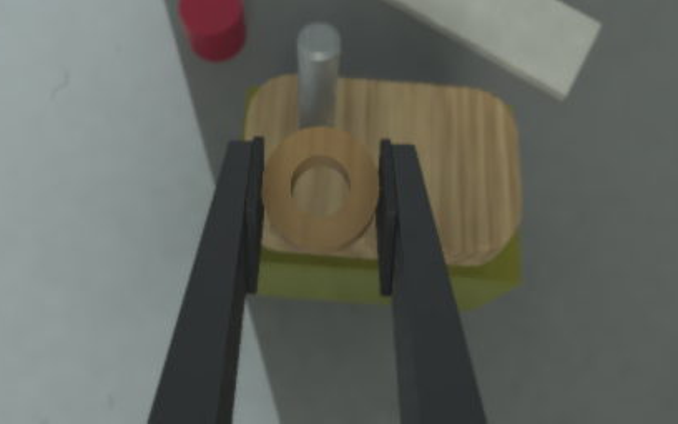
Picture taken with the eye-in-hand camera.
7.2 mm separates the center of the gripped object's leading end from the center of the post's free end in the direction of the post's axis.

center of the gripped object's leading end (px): (321, 195)
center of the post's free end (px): (319, 38)
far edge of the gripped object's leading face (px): (323, 138)
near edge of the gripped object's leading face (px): (319, 255)
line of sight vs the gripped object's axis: 10.4°
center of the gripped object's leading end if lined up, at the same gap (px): (319, 22)
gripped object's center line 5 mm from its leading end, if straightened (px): (321, 186)
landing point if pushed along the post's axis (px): (320, 207)
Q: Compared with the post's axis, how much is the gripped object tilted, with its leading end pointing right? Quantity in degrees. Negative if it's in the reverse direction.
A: 1.8
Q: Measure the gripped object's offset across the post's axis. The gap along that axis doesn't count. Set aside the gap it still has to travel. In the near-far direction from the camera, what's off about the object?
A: It's too near the camera.
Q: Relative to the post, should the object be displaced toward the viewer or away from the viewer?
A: Away from the viewer
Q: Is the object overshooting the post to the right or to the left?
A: right
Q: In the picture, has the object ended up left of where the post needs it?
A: No
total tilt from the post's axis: 6.4°
